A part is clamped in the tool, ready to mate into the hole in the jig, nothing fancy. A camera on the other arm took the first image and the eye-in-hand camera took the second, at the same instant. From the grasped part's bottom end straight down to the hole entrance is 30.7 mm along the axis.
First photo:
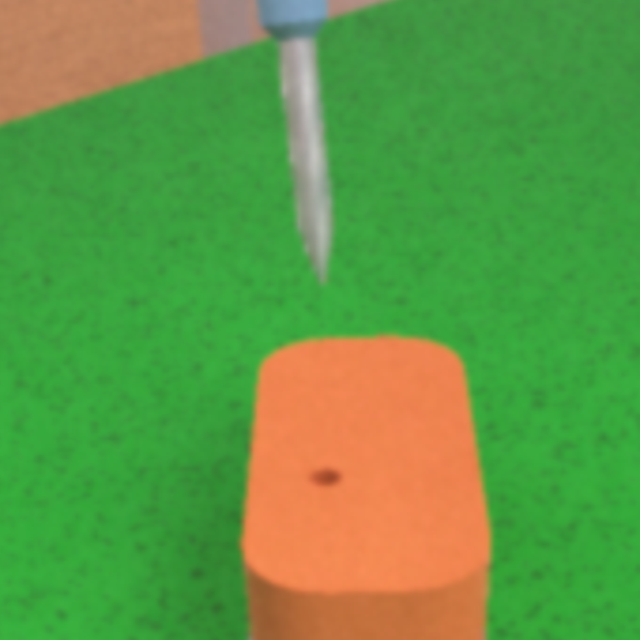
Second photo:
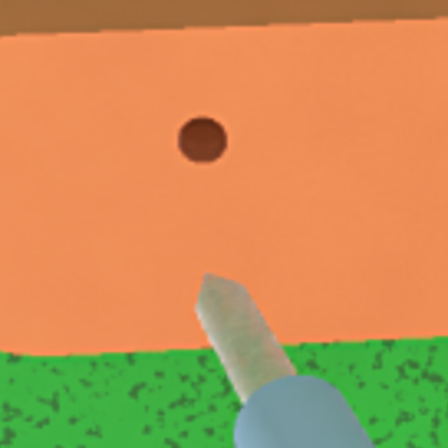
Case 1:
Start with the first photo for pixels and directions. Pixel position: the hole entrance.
(325,477)
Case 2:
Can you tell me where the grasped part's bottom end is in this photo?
(321,284)
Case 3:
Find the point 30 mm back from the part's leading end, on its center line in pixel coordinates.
(296,42)
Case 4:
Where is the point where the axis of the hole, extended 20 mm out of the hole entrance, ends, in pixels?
(320,357)
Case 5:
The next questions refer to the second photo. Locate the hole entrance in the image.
(202,140)
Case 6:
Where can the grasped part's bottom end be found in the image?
(207,276)
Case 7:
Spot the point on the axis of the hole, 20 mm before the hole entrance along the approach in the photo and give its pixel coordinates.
(203,220)
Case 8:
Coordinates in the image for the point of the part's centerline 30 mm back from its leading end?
(285,416)
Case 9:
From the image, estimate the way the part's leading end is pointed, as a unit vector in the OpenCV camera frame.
[-0.27, -0.41, 0.87]
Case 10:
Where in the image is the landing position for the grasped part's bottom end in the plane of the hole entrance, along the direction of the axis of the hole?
(205,145)
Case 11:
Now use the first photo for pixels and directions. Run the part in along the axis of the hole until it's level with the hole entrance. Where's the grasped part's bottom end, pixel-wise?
(328,476)
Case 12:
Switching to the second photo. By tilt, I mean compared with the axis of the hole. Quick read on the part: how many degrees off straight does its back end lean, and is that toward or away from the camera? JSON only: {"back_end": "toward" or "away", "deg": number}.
{"back_end": "toward", "deg": 5}
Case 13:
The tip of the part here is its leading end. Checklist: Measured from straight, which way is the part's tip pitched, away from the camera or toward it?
The tip is pitched 5° away from the camera.
